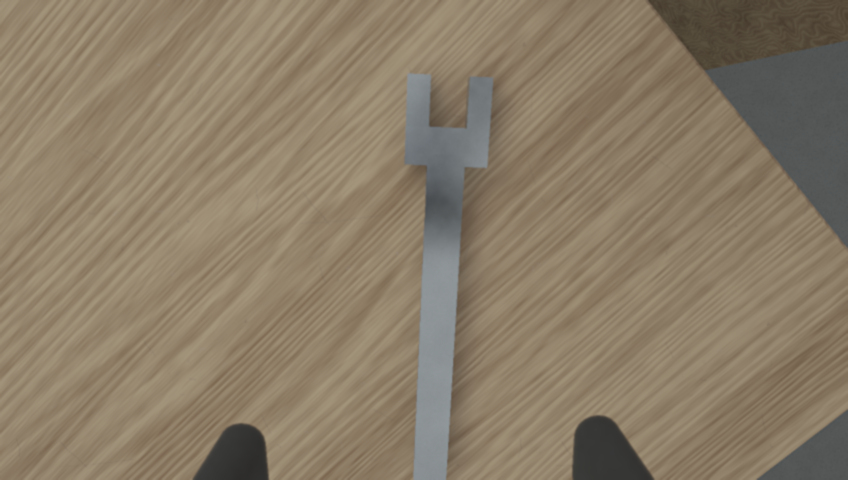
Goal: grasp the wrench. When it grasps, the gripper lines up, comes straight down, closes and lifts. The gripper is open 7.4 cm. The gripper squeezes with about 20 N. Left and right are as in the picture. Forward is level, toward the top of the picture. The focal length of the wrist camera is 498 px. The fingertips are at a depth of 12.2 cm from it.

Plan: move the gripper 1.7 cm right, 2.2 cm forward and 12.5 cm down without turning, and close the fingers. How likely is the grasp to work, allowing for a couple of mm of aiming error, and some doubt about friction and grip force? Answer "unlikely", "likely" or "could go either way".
unlikely
